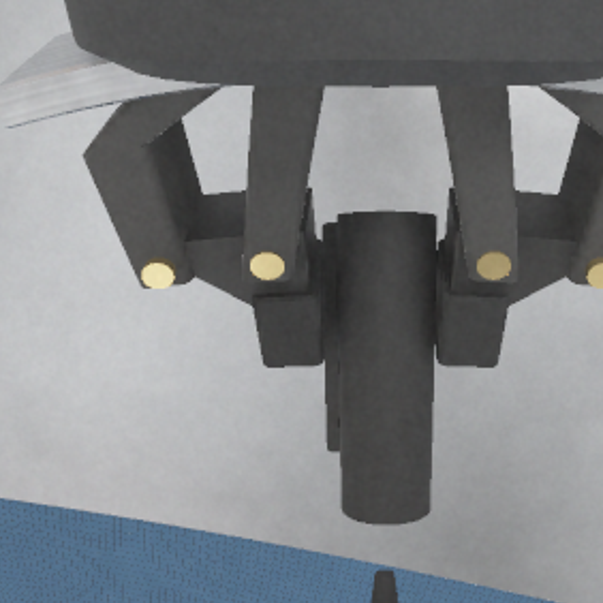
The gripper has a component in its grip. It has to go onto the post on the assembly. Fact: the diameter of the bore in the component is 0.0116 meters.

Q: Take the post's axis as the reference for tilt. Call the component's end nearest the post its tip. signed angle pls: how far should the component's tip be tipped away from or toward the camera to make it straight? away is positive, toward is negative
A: -3°

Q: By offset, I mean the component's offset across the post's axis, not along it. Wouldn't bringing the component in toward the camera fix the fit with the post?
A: Yes

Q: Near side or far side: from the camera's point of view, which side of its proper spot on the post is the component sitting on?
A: Far side
